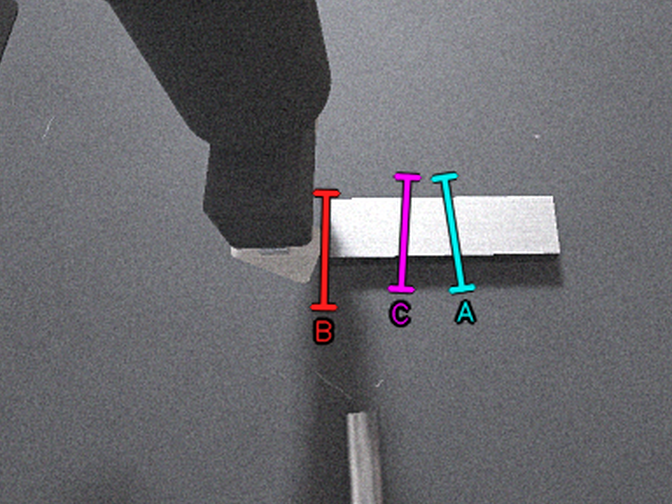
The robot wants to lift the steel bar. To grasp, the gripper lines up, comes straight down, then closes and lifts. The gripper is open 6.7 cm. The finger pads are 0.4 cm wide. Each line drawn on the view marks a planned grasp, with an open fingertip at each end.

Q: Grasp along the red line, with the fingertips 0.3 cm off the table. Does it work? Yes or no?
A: No
